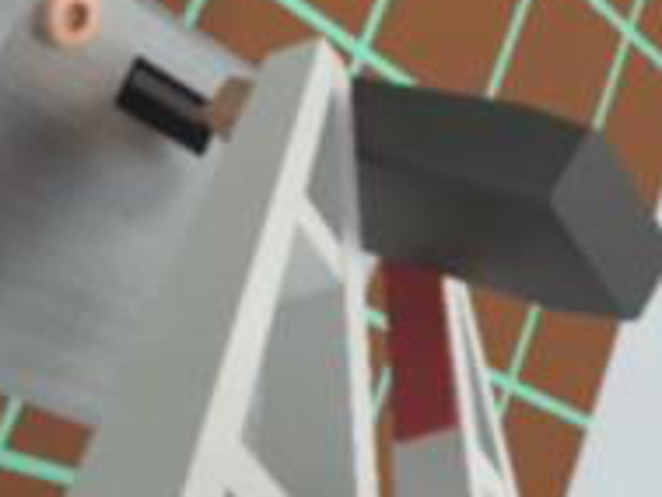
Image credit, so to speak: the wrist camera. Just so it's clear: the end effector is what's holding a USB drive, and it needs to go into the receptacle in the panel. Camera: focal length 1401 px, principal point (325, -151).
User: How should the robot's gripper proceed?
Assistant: Swing the USB drive's back end 6 degrees away from the camera, pivoting on its tip. Twist it 18 degrees counterclockwise, as seen from its back end. Move the USB drive 0.8 mm up in the image and 3.4 mm toward the camera. Then slide it straight in.
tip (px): (250, 140)
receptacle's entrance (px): (170, 107)
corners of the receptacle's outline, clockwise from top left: (136, 52), (225, 109), (202, 159), (111, 105)
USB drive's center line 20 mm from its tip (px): (410, 178)
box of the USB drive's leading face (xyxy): [197, 73, 300, 204]
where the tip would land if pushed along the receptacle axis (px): (194, 123)
